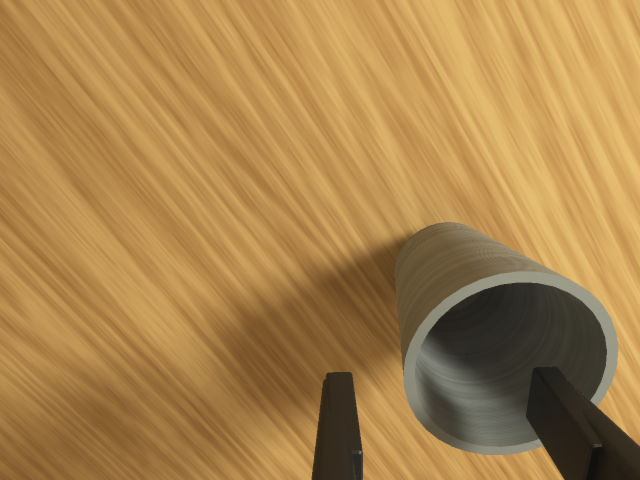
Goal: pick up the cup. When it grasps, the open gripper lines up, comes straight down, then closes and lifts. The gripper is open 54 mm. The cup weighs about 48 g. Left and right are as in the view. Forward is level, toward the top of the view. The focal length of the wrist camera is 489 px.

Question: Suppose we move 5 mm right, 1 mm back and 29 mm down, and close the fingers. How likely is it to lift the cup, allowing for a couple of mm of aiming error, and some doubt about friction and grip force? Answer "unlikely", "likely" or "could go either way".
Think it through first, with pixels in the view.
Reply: Open fingertips: (359, 349) and (508, 345)
Their height above the table: 56 mm
Way in: clear.
The fingers overlap it by 24 mm from their tips.
Width at the pads: 8 mm
Once gripped, the pads press on it about 5° from head-on.
Weight: about 48 g
Center of mass: (469, 307), 30 mm horizontally from the middle of where it's gripped
The pads can hold that.
Answer: likely

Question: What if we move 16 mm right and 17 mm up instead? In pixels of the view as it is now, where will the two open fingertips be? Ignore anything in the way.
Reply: (416, 435) and (613, 430)

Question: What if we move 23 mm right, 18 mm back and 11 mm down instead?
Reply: (414, 419) and (572, 415)

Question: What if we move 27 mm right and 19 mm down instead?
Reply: (425, 361) and (582, 357)
